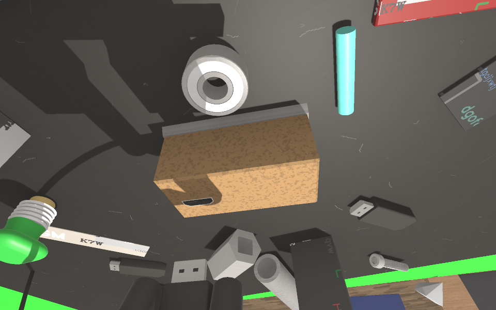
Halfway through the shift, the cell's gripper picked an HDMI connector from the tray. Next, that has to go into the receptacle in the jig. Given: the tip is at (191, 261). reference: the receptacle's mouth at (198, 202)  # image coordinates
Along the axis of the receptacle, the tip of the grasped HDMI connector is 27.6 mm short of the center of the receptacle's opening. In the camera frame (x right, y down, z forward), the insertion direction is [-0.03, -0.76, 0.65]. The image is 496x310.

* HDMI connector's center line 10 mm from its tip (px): (188, 286)
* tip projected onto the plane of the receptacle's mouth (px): (197, 205)
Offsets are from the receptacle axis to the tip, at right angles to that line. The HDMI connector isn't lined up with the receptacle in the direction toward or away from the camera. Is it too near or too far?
Too far
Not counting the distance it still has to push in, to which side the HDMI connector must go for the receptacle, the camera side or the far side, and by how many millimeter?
To the camera side, 3.0 mm.
